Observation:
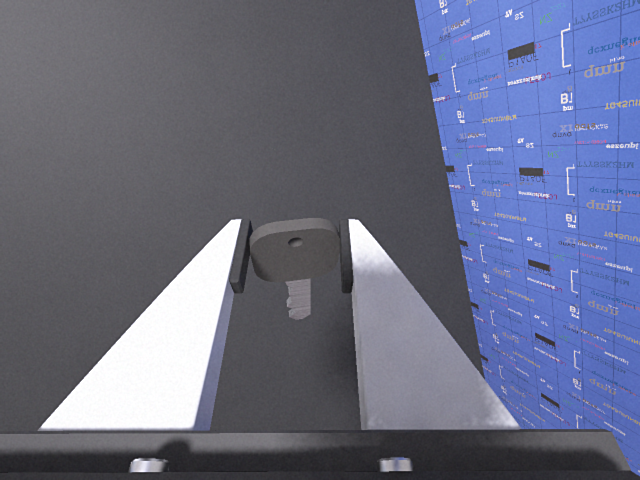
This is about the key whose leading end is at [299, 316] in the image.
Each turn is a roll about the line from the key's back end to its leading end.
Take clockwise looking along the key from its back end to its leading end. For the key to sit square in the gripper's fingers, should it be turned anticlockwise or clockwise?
clockwise
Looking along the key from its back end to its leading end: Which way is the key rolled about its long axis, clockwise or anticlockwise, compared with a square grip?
anticlockwise
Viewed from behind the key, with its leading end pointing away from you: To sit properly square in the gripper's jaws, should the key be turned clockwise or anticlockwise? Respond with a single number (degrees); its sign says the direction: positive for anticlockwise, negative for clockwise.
-9
